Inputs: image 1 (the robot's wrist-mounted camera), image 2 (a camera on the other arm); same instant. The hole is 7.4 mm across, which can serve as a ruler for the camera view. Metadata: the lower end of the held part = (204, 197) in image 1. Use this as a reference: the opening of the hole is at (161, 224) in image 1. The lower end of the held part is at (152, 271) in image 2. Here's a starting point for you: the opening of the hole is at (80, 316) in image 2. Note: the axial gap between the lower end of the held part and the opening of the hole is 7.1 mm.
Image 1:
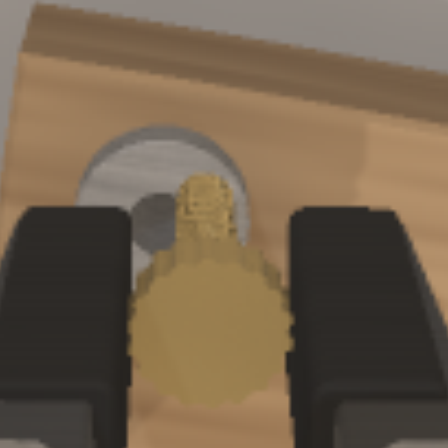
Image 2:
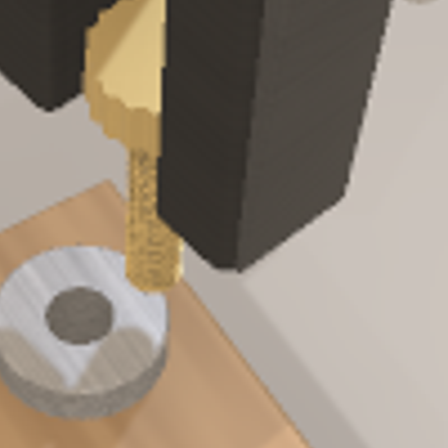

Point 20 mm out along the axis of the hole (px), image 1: (158, 302)
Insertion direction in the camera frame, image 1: [0.02, -0.42, 0.91]
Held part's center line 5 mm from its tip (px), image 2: (154, 241)
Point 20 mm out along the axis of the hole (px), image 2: (80, 193)
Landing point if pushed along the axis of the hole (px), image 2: (150, 312)
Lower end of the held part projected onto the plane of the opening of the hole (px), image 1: (204, 173)

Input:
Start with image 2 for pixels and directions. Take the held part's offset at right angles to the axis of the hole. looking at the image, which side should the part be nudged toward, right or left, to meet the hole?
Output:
left

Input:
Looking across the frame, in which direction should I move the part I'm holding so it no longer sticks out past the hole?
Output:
To the left.
